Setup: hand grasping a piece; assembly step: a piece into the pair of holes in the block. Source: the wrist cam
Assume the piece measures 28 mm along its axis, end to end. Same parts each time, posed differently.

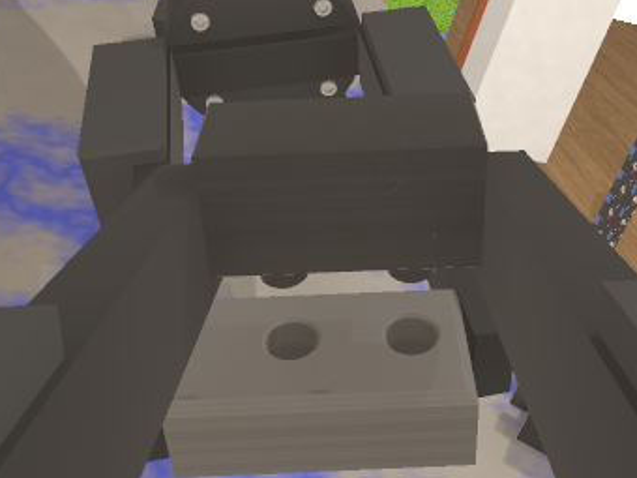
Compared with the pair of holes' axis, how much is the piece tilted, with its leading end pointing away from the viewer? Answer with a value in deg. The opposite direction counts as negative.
0
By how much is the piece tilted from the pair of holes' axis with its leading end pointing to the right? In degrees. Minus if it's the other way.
0
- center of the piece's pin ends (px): [347, 272]
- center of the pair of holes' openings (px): [351, 335]
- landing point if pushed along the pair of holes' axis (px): [351, 335]

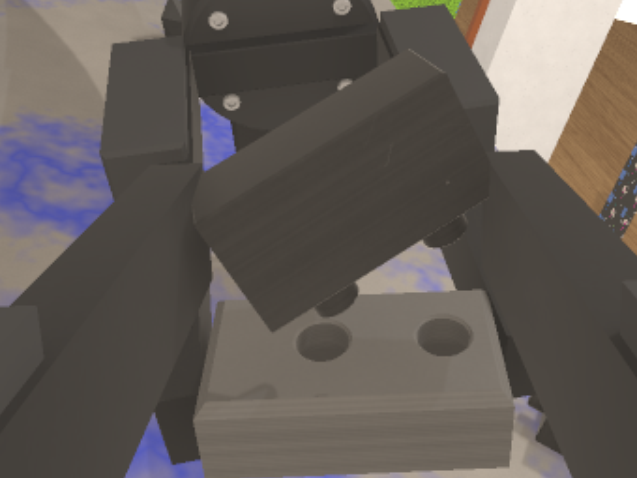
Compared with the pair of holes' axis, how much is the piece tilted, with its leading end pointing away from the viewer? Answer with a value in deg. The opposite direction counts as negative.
-2
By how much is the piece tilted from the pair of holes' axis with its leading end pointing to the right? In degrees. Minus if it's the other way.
25
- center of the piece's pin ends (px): [392, 267]
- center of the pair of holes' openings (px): [382, 337]
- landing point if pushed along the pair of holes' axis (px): [393, 333]

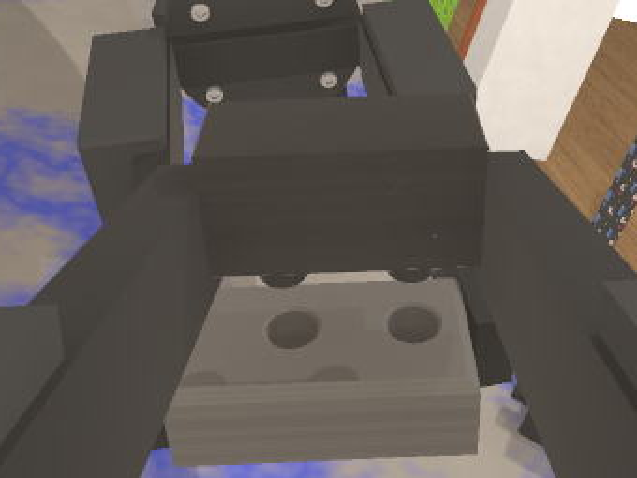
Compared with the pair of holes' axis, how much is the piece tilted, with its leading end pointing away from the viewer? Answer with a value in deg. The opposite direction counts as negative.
0
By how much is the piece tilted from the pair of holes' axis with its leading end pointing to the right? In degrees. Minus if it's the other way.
0
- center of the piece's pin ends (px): [347, 272]
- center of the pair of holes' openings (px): [352, 324]
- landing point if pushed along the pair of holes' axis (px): [350, 325]

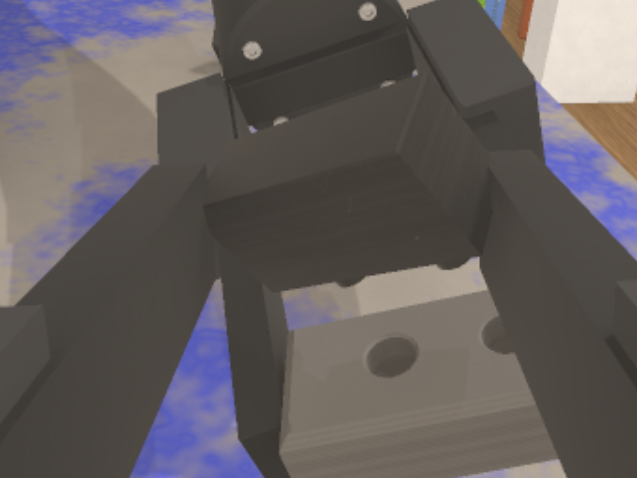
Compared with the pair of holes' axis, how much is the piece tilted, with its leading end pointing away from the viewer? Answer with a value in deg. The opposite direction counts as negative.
0
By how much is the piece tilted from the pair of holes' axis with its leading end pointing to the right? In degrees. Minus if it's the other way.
21
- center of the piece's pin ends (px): [404, 261]
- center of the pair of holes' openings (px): [448, 343]
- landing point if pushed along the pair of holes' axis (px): [427, 340]

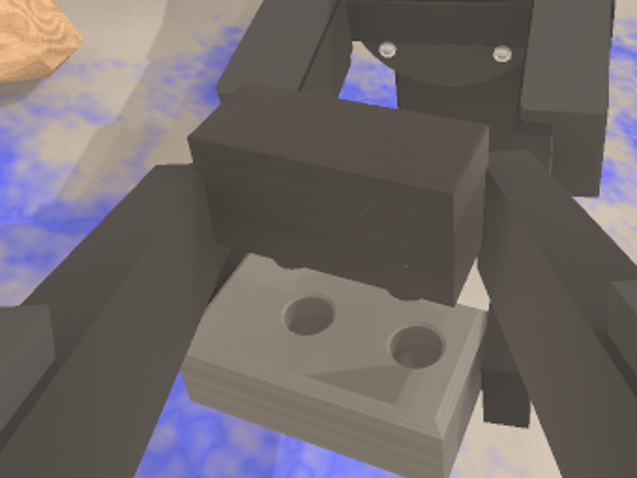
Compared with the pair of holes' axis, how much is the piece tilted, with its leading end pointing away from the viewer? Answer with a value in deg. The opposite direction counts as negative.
0
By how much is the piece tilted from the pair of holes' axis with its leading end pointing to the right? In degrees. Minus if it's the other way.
0
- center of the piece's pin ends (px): [351, 269]
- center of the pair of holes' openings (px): [360, 328]
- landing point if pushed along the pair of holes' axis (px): [358, 329]
